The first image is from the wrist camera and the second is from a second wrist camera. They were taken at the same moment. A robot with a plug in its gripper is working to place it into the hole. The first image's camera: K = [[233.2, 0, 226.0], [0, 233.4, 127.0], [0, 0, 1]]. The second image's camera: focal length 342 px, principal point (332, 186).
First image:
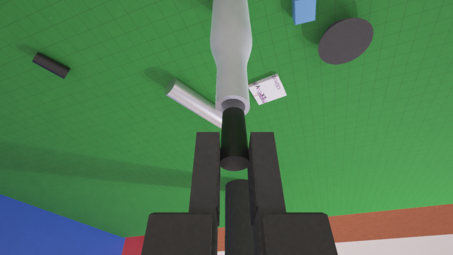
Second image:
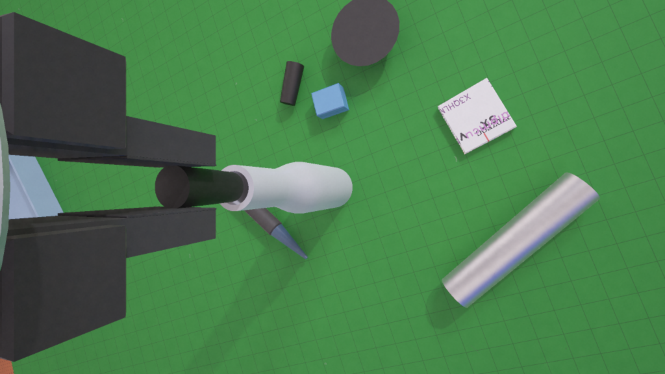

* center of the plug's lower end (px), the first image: (233, 114)
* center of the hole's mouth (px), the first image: (232, 107)
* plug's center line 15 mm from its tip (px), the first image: (234, 138)
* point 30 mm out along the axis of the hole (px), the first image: (233, 158)
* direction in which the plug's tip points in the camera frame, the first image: [0.00, -0.78, 0.62]
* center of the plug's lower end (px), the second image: (230, 187)
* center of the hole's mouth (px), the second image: (233, 188)
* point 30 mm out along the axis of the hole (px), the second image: (173, 188)
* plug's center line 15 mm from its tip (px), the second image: (202, 187)
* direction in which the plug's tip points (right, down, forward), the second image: [0.33, 0.00, 0.95]
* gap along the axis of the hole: 3.6 mm
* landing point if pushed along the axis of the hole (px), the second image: (236, 187)
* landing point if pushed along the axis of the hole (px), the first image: (233, 109)
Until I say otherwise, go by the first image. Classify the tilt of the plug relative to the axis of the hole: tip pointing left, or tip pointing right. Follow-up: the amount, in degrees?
0°
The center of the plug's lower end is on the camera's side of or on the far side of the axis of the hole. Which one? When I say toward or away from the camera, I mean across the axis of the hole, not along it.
far side
